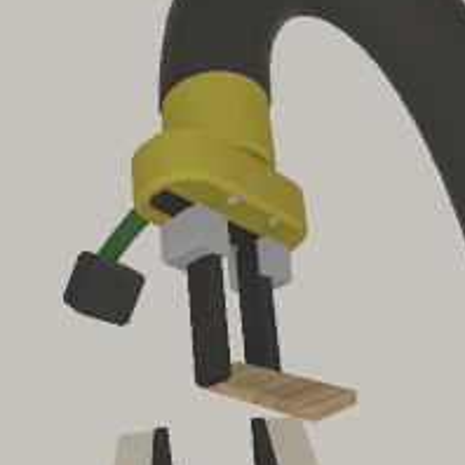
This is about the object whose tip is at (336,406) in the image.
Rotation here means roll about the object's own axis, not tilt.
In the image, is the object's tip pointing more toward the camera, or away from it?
Toward
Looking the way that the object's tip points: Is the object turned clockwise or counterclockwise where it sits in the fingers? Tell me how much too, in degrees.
Clockwise, 25 degrees
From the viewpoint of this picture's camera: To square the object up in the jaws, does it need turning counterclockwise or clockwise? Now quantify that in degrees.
Clockwise, 25 degrees
